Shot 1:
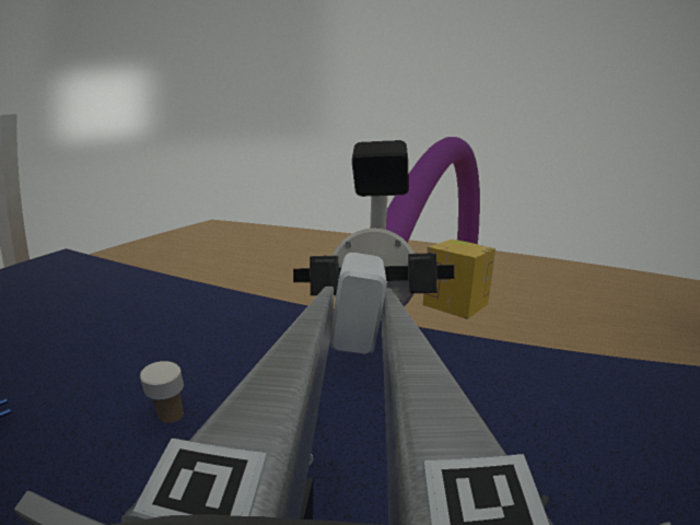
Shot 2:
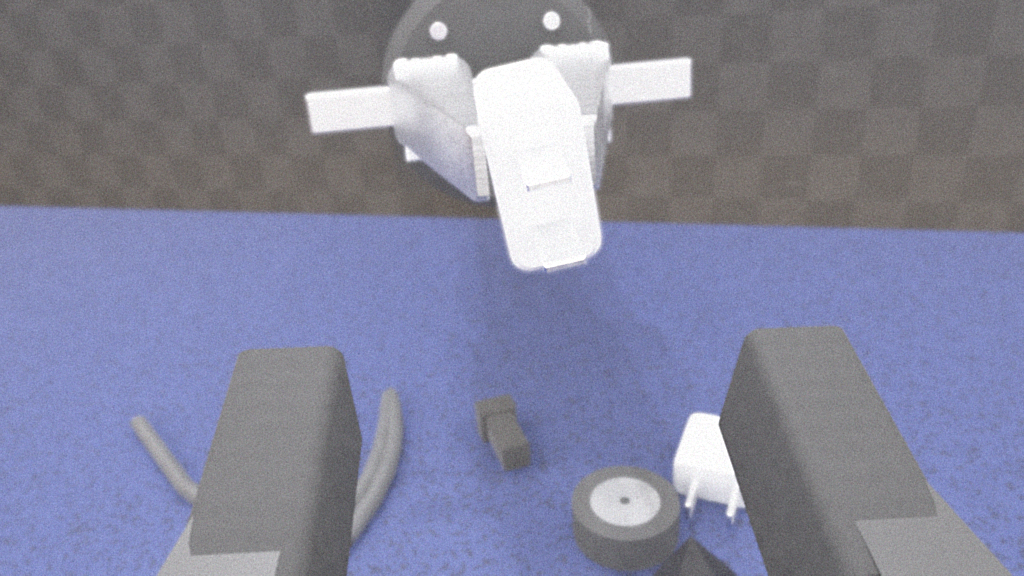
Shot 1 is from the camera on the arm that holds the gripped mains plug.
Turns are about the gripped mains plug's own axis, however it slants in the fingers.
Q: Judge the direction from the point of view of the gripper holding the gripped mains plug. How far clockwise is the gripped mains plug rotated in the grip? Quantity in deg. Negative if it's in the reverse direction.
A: 8
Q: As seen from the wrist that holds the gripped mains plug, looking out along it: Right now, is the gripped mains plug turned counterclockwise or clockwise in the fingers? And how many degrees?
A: 8° clockwise
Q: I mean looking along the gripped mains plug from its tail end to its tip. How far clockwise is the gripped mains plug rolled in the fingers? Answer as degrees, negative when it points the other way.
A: 8
